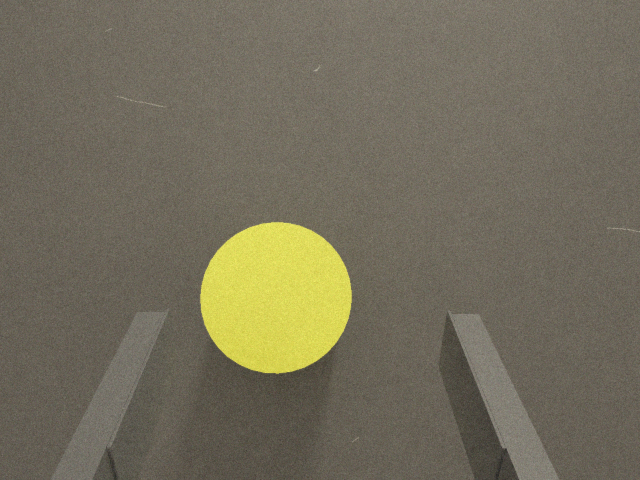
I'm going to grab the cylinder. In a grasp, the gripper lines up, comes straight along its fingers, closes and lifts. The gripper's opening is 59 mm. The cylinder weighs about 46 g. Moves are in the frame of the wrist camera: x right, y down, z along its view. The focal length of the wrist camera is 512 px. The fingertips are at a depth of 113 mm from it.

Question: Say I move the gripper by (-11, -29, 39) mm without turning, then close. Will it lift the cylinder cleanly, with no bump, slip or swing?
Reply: No.
